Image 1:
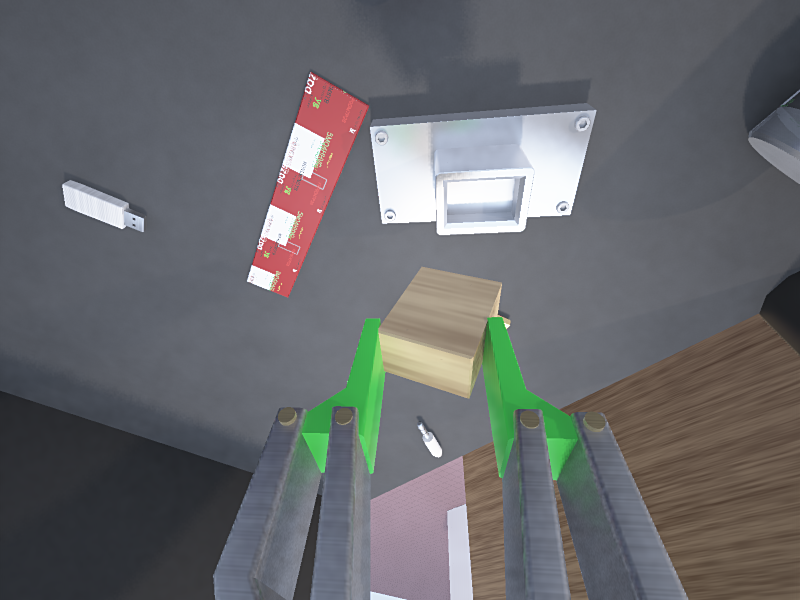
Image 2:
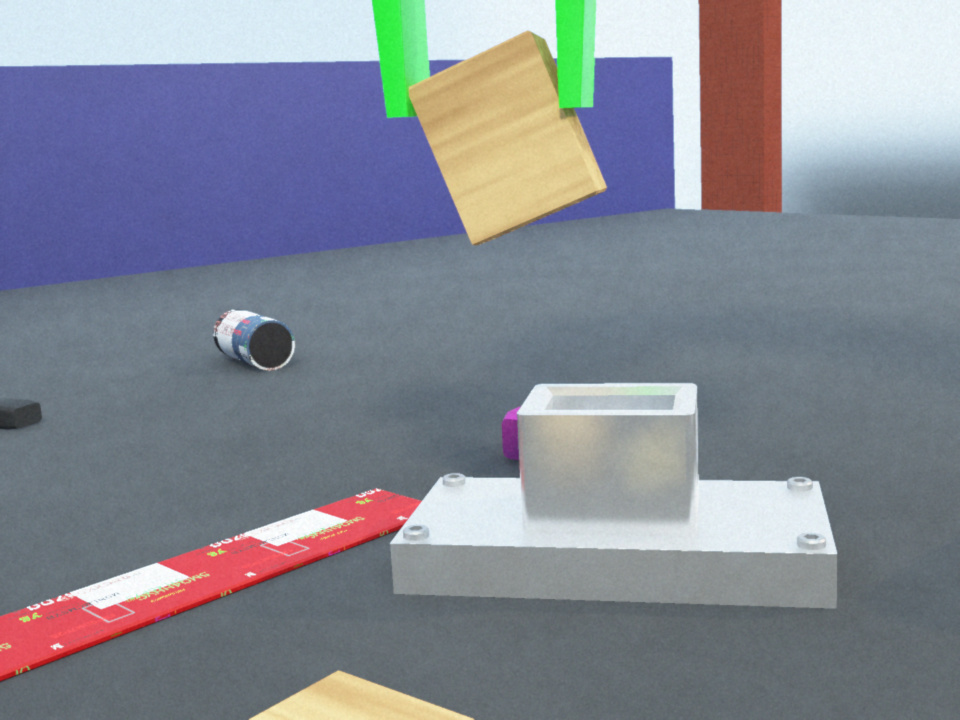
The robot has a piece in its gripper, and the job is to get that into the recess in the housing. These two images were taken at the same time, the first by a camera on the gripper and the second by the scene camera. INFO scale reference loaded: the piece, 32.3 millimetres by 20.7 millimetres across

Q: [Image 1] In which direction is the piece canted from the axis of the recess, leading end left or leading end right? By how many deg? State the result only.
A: Right, 20.2°
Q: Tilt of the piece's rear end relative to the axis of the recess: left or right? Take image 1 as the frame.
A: Left
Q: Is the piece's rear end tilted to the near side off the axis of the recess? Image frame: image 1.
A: Yes
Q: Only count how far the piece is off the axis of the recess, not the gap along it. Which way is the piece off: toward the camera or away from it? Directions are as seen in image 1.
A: Away from the camera, 12 mm.
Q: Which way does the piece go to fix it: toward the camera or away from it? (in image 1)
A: Toward the camera, 12 mm.
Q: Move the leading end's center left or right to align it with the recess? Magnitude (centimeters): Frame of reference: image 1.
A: Right, 1.6 cm
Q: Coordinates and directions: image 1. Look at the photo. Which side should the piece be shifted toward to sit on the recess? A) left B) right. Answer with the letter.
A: B
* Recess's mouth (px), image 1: (482, 203)
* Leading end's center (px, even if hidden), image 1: (459, 294)
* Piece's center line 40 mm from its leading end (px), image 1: (423, 364)
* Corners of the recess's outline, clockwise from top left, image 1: (447, 184), (521, 180), (514, 222), (447, 225)
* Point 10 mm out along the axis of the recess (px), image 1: (484, 213)
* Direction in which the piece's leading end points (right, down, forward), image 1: [0.42, -0.59, 0.69]
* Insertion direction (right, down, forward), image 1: [0.06, -0.66, 0.75]
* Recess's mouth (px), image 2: (609, 397)
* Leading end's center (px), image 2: (541, 217)
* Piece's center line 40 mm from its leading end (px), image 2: (477, 64)
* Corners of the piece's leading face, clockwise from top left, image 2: (476, 245), (595, 194), (605, 191), (493, 239)
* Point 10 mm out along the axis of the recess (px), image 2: (608, 360)
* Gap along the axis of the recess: 4.9 cm
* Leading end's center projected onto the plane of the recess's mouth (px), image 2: (549, 412)
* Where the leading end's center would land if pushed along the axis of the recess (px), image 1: (453, 232)
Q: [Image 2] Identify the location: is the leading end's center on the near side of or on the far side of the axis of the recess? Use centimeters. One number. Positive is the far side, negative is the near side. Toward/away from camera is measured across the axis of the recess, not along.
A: -1.3
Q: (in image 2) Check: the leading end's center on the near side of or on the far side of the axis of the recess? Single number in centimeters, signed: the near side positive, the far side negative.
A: 1.3
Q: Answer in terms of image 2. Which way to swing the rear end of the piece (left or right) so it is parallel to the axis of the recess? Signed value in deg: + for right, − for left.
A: 20.5
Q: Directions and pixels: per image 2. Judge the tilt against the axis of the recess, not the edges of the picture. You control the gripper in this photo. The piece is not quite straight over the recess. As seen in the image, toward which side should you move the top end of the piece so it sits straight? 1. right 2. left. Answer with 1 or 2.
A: 1
